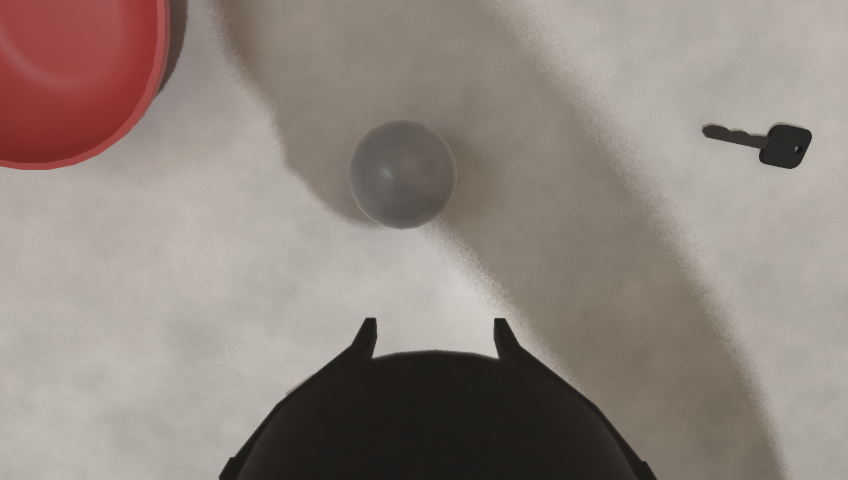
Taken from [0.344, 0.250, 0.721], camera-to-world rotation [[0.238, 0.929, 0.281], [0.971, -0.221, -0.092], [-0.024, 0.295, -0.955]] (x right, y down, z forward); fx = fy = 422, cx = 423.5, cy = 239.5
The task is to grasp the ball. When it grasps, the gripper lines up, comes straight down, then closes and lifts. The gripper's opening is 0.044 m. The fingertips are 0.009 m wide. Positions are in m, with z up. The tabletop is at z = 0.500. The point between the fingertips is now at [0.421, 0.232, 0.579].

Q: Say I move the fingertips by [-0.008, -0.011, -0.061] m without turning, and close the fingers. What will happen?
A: The fingers miss it, and close on air.

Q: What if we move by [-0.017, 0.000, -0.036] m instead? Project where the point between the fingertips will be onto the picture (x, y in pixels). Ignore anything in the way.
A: [425, 254]

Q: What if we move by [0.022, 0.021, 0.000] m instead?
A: [499, 367]

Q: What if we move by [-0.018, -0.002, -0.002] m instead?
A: [419, 285]

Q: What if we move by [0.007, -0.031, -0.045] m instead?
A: [377, 307]

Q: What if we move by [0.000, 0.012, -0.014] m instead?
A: [463, 304]

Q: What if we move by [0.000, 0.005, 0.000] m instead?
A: [447, 325]

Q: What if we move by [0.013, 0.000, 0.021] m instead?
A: [443, 392]

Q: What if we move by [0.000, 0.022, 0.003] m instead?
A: [492, 320]
